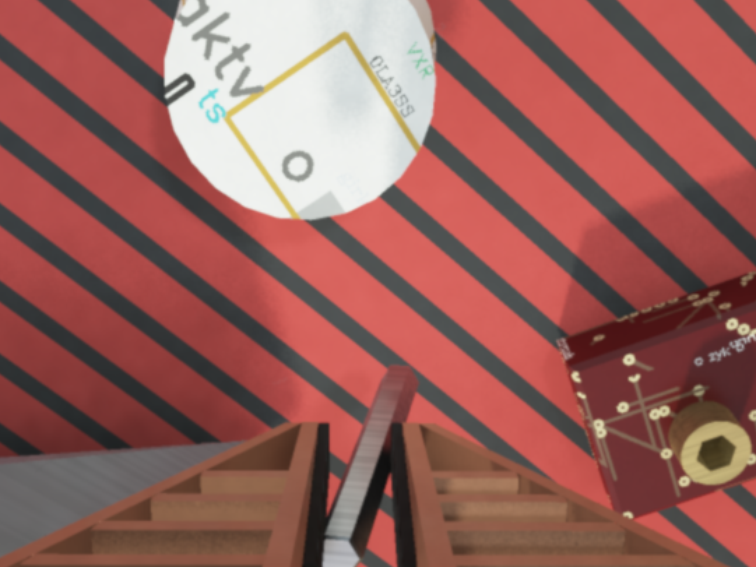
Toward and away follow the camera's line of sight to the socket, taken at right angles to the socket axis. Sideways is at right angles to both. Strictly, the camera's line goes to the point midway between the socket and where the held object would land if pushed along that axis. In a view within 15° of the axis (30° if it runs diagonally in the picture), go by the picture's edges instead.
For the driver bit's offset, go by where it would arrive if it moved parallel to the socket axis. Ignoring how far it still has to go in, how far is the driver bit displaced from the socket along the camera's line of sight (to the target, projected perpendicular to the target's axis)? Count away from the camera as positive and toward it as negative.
-30 mm

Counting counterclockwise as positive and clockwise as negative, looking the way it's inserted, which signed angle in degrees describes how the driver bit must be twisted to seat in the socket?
21°

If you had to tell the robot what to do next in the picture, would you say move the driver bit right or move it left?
I'd say move it right.

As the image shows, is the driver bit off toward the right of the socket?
No

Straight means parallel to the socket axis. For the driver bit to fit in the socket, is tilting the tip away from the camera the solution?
No

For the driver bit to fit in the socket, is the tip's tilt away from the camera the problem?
Yes

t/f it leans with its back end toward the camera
true

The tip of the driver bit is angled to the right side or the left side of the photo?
It is angled to the right side.

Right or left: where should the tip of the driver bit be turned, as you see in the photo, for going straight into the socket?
left
